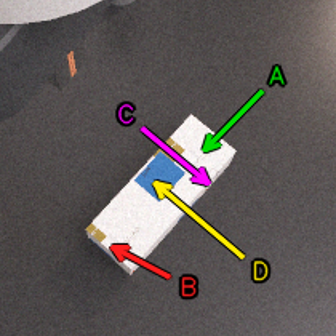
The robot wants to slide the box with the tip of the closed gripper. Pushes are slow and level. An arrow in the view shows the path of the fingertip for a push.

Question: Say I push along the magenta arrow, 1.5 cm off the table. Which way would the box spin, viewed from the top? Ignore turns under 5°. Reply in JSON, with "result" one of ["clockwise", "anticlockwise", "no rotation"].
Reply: {"result": "clockwise"}
